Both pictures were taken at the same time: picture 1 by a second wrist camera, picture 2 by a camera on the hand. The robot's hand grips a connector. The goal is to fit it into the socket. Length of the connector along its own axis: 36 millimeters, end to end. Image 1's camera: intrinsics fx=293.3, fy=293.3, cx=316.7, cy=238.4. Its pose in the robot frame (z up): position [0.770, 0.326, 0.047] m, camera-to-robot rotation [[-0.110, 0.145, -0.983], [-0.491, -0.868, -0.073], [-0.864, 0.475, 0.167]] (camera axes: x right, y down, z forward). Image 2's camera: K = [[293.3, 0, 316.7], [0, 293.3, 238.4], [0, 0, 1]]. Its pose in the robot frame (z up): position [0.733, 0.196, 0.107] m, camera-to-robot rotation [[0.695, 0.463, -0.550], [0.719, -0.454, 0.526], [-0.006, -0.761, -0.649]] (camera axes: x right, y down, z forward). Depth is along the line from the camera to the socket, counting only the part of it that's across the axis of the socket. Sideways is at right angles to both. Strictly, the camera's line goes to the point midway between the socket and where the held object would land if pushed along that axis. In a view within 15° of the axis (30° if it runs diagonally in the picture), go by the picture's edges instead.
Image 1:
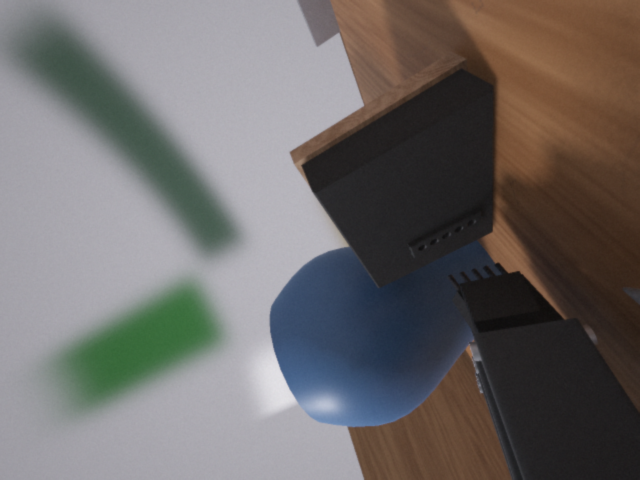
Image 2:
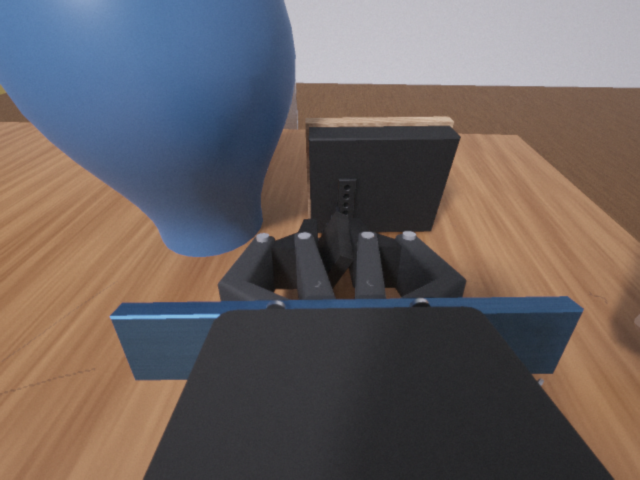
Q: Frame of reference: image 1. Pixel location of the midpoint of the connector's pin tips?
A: (473, 270)
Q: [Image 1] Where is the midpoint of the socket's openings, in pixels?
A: (446, 235)
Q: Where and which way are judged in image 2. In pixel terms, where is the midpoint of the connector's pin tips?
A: (328, 224)
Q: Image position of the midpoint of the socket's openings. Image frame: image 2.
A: (345, 205)
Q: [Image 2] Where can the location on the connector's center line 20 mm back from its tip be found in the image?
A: (330, 252)
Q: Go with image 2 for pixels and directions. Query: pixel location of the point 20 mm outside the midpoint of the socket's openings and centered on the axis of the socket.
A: (349, 229)
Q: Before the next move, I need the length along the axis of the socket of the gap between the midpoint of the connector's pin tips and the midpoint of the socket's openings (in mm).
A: 12.8
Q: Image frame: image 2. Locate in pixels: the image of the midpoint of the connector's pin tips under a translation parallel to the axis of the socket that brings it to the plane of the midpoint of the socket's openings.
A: (327, 209)
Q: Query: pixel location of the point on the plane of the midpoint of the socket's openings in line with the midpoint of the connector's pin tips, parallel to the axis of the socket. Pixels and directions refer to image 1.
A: (454, 245)
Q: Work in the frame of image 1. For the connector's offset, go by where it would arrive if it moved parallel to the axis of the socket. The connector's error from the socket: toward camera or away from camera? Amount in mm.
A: Away from camera, 9.9 mm.
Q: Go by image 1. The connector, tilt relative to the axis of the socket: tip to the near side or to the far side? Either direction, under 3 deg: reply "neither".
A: neither
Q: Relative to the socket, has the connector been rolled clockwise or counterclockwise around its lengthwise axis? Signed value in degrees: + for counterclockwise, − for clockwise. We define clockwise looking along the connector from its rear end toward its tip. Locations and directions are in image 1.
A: -25
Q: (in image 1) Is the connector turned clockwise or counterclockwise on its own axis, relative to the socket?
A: Clockwise
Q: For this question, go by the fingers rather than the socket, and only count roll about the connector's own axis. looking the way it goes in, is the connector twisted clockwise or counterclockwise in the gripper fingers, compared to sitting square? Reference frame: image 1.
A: clockwise
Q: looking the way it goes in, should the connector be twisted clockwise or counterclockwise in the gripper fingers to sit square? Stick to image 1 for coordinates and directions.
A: counterclockwise
